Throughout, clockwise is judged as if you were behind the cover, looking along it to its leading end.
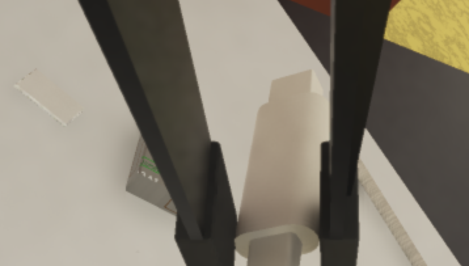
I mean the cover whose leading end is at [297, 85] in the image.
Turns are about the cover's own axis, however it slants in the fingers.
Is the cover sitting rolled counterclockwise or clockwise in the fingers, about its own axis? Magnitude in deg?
21° counterclockwise
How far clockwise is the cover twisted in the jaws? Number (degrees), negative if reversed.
-21
